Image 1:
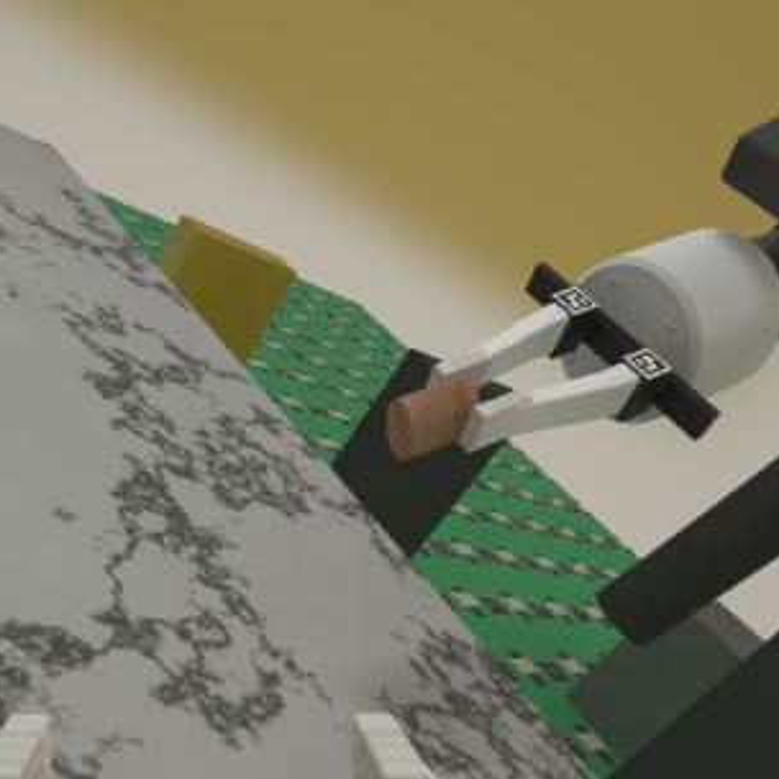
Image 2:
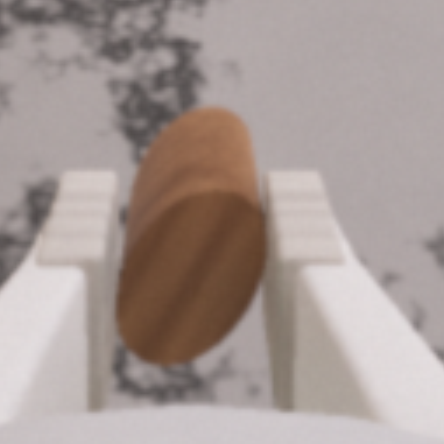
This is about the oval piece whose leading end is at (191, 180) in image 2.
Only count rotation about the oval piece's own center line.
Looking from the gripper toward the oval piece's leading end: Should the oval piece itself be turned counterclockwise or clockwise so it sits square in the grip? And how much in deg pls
Counterclockwise, 28°

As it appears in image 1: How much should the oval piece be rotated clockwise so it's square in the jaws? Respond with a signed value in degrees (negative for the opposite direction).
+28

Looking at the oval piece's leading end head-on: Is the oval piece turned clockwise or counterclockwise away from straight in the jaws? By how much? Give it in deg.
Counterclockwise, 28°
